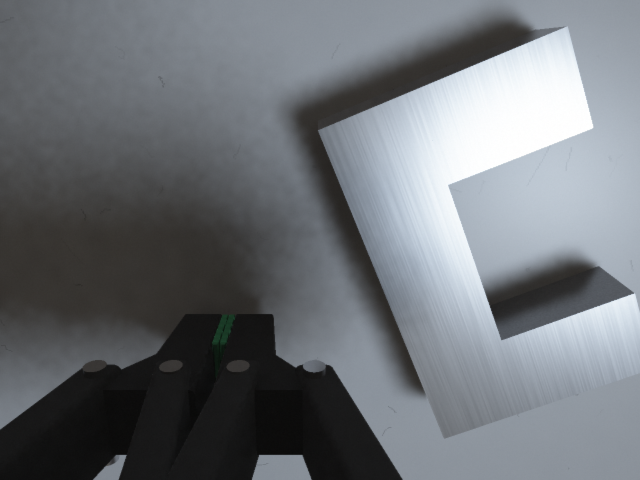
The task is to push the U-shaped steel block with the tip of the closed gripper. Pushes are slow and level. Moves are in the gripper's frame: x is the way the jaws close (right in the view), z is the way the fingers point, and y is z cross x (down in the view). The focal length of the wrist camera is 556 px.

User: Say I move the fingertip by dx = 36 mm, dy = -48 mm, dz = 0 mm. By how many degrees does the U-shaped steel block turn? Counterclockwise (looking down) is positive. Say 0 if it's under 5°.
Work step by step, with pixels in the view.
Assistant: The push goes from [230, 340] to [378, 153].
In the view, it goes mostly up.
The center of mass is at [469, 252].
The push's line passes left of the center of mass.
Pushing up, left of the center of mass, turns it clockwise.
Answer: -24

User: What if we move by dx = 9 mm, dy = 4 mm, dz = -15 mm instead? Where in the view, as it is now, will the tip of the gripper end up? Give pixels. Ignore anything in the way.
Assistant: [262, 387]

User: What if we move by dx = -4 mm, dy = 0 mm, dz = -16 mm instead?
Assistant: [204, 374]
